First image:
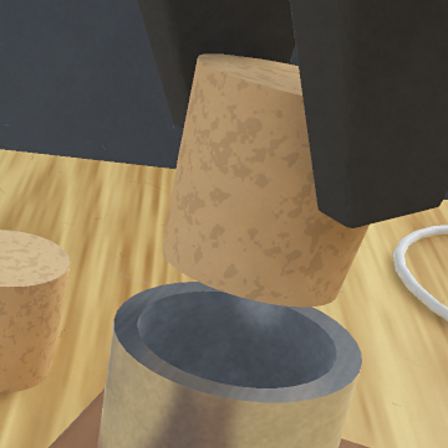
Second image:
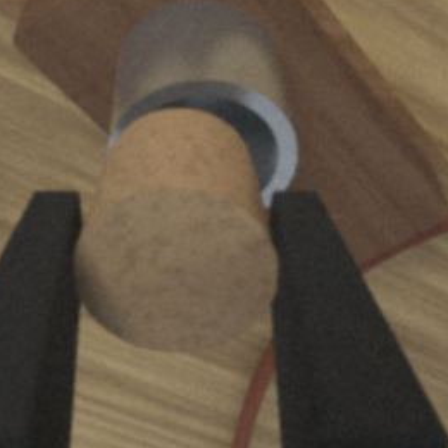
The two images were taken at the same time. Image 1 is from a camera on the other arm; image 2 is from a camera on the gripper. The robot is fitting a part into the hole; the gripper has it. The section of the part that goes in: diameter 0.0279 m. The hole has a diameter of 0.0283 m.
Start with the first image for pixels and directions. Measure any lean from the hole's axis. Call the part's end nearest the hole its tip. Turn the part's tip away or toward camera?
away

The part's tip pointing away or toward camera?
toward

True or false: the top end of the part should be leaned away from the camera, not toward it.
False

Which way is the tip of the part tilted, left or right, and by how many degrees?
Left, 5 degrees

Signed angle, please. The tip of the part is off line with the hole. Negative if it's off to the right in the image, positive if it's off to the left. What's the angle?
5°

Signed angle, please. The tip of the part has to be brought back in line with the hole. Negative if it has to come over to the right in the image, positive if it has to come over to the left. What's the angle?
-5°

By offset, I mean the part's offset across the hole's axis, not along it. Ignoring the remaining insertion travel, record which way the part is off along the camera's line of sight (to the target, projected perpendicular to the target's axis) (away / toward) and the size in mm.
Away, 5 mm

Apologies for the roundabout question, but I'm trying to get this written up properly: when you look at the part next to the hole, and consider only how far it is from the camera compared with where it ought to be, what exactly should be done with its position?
Move it closer to the camera
